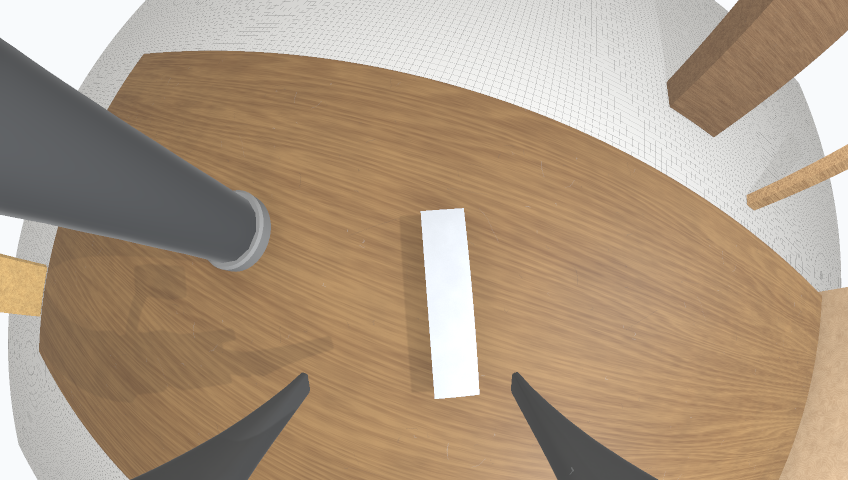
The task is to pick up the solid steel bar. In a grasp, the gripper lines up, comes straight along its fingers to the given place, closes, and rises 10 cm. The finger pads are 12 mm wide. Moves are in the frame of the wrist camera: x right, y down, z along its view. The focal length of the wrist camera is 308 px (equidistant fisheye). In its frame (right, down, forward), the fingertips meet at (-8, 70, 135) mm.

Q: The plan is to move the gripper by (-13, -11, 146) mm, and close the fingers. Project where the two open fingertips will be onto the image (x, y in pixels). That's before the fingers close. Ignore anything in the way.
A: (349, 303) and (455, 302)

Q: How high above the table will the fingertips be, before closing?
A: 9 mm

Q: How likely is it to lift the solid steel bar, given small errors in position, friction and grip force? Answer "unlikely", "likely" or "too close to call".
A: unlikely
